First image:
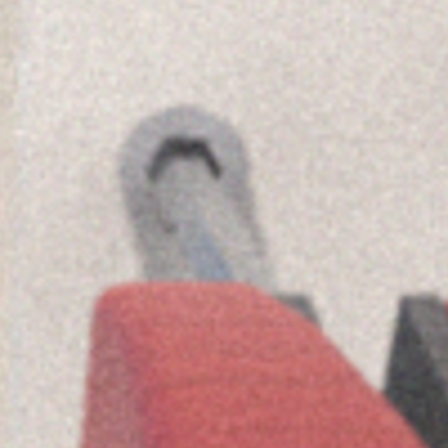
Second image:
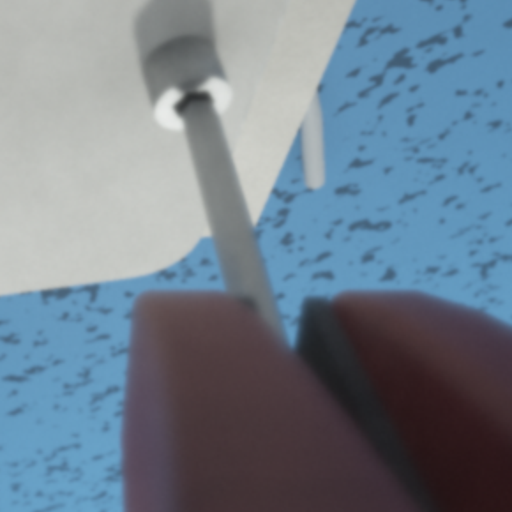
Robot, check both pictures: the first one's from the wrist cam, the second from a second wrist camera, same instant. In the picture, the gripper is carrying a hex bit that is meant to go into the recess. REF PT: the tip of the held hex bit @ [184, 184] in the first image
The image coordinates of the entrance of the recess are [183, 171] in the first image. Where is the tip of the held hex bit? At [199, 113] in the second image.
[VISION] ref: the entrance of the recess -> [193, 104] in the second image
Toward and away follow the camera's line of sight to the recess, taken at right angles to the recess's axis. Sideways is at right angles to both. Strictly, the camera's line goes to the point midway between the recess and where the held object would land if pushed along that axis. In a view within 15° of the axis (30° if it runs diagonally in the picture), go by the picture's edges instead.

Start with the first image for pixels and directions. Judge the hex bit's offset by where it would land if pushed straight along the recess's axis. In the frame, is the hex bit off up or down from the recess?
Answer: down
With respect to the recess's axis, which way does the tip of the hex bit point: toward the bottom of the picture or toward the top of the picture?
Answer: Up
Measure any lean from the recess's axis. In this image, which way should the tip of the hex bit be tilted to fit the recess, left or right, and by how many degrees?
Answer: Right, 9 degrees
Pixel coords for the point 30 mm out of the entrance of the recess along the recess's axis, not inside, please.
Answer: [205, 191]
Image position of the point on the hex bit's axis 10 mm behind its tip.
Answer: [222, 253]
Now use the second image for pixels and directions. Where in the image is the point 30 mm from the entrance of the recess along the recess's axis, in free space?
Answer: [297, 402]
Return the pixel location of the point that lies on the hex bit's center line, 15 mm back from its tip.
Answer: [228, 216]
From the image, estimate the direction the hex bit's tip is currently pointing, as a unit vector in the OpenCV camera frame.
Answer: [0.00, -0.67, 0.74]
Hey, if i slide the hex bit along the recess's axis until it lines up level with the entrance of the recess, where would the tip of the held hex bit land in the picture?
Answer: [194, 99]
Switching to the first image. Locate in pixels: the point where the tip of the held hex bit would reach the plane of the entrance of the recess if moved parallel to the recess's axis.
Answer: [183, 183]
